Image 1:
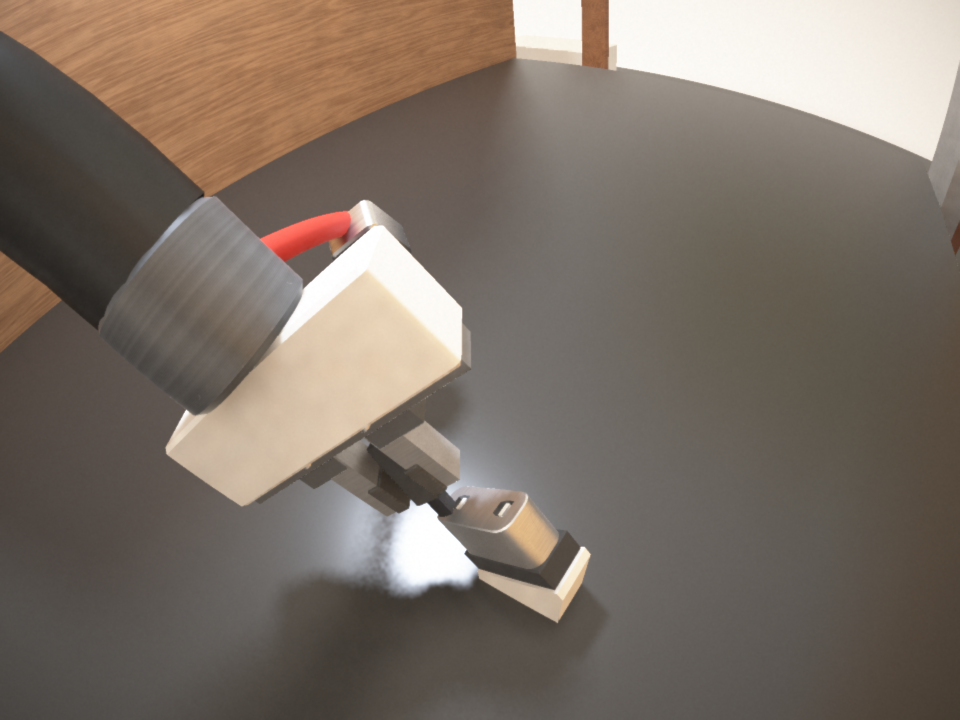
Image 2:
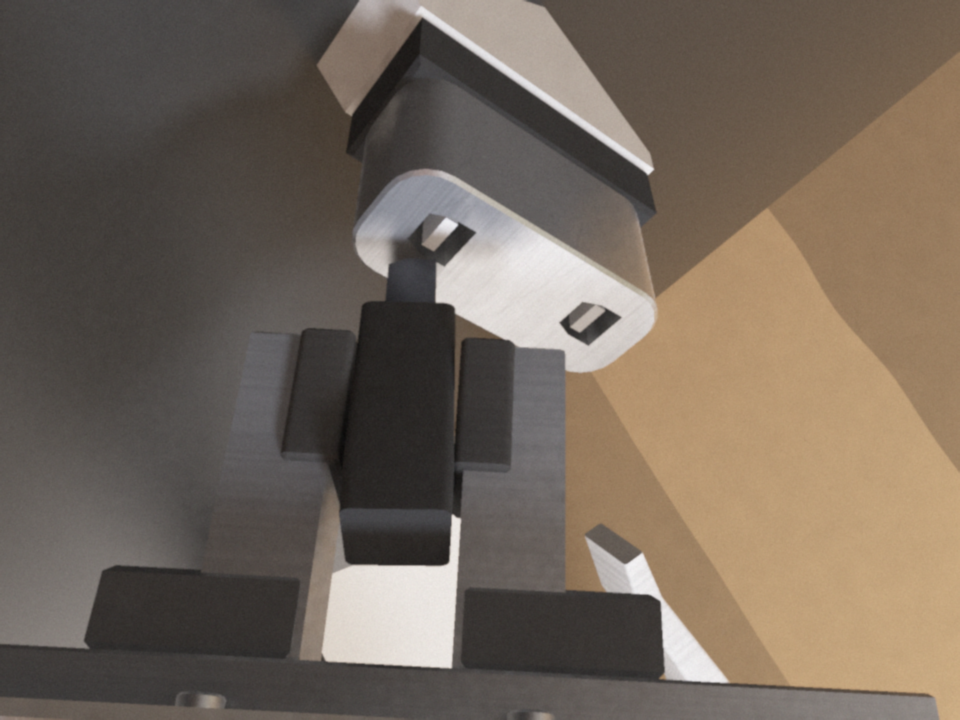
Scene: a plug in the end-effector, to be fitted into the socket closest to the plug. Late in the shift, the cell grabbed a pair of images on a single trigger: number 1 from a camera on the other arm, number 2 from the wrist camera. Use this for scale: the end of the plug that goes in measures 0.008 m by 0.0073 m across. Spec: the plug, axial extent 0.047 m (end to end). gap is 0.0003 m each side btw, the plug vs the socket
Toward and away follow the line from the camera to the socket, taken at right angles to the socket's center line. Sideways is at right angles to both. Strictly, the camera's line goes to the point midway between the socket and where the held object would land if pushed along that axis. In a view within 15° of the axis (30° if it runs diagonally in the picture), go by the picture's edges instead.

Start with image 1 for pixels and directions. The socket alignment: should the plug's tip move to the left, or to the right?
Right

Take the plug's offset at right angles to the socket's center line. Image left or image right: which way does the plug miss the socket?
Image left

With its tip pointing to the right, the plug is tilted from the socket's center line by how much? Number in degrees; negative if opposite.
0

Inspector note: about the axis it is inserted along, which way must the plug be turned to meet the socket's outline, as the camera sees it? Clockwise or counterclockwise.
clockwise

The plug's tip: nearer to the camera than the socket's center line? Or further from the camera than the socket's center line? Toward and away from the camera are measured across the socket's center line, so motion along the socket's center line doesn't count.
Nearer

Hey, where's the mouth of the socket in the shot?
[460, 502]

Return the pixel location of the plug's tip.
[447, 510]

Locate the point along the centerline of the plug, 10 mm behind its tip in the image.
[434, 496]

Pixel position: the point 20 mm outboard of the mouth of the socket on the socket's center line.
[433, 472]

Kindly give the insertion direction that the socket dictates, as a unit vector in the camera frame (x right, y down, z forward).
[0.57, 0.77, 0.30]

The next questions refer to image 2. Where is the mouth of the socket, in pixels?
[439, 238]

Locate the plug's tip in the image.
[412, 277]

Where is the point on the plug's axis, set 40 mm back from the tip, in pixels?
[399, 491]

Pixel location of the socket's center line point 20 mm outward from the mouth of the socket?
[436, 331]

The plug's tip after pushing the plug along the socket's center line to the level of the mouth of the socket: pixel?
[413, 267]

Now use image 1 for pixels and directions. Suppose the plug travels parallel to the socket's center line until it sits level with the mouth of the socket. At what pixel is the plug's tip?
[450, 513]
